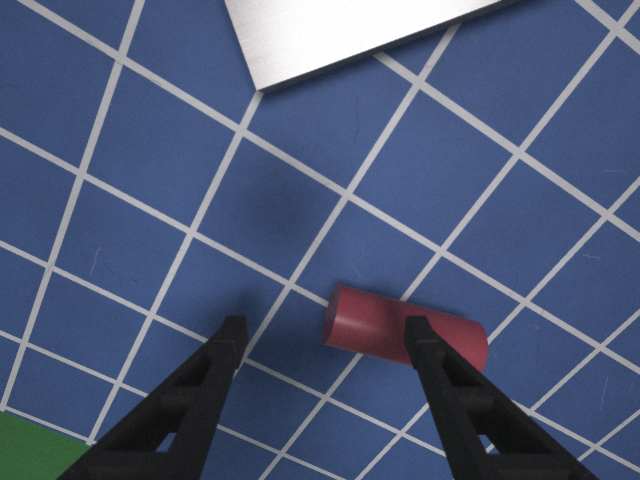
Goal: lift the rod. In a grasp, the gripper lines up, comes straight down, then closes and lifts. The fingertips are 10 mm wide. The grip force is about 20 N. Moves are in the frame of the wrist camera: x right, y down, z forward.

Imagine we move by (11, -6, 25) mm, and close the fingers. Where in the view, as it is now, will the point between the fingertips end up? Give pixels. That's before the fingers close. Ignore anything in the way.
(347, 300)

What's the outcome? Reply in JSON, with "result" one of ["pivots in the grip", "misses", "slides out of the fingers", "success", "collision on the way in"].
{"result": "slides out of the fingers"}

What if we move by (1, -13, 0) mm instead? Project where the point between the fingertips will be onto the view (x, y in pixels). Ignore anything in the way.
(326, 295)
